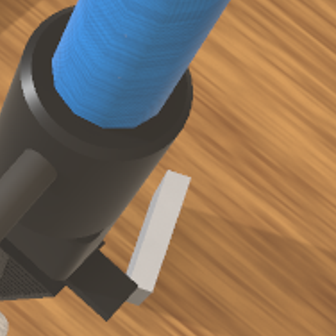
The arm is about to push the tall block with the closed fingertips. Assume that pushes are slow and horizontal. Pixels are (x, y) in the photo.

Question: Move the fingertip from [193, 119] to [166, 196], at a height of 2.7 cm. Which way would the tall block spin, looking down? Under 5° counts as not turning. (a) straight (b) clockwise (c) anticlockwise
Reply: a
